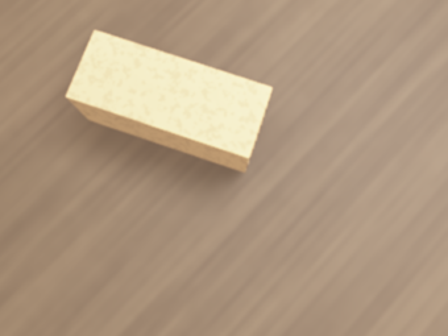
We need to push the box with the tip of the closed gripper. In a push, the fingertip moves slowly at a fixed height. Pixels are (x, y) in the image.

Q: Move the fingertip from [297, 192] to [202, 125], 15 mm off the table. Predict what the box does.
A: It slides along with almost no turn.
